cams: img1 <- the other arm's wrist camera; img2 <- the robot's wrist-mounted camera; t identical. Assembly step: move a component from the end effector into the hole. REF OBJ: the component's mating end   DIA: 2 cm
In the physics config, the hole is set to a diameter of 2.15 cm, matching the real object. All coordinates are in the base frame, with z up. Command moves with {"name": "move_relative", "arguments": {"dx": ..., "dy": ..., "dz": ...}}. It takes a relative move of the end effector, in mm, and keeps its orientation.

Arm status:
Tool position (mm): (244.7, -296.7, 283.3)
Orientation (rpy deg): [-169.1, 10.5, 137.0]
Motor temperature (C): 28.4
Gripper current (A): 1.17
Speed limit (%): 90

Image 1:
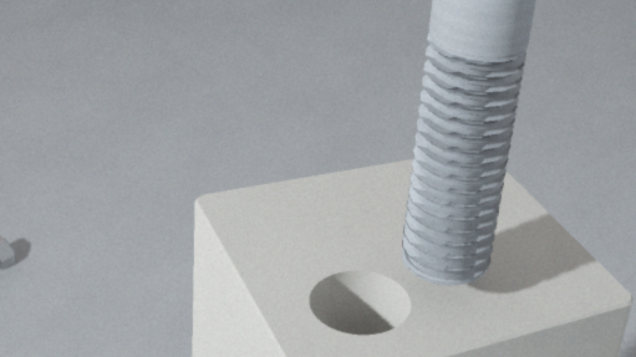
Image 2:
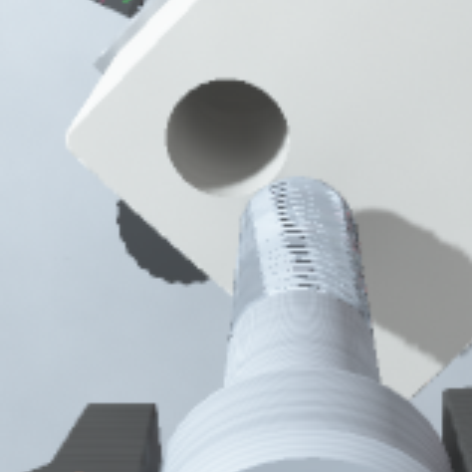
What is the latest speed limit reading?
90%
